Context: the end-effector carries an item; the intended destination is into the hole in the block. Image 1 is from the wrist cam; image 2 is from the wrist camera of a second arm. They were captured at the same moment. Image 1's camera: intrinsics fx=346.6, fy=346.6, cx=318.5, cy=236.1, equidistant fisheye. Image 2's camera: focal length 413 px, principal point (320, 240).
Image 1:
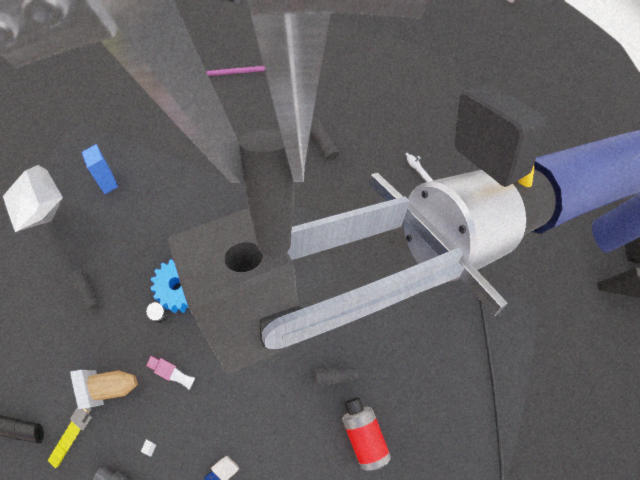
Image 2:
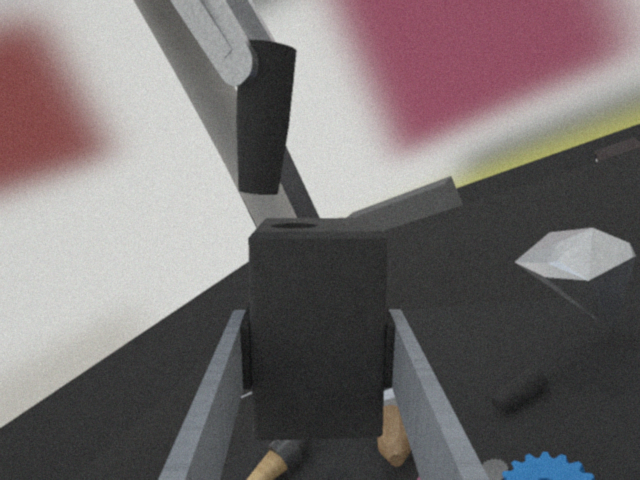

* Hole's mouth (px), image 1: (243, 256)
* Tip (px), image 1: (274, 245)
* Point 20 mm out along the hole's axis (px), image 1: (234, 218)
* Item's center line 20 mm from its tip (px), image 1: (270, 195)
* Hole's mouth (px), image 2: (293, 225)
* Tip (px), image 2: (258, 192)
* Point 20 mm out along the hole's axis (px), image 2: (293, 161)
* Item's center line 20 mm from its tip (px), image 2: (263, 120)
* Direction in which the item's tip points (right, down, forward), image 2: [-0.10, 0.97, 0.22]
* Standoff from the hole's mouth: 10.9 mm
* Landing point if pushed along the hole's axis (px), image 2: (259, 229)
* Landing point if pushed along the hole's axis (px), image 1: (277, 265)
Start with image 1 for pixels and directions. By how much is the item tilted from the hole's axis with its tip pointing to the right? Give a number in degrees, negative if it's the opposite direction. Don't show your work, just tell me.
-3
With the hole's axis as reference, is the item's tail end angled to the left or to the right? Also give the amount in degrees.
3° right
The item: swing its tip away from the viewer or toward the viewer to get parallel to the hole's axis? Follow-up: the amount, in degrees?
6° away
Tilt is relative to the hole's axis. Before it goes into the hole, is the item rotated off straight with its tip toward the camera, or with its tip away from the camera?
It's rotated with its tip toward the camera.
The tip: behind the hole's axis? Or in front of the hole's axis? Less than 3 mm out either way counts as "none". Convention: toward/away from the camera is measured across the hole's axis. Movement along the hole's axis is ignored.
In front
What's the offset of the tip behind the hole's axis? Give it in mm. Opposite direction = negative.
-7.3
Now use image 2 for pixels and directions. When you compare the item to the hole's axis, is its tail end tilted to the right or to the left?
Right
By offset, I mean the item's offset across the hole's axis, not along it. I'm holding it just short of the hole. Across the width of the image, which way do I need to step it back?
To the right.
